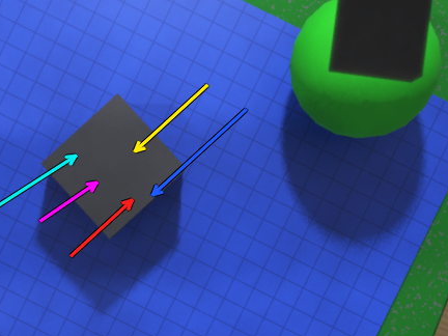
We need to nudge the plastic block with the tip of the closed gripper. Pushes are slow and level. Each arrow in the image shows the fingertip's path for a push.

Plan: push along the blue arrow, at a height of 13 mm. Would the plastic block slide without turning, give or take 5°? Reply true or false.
false
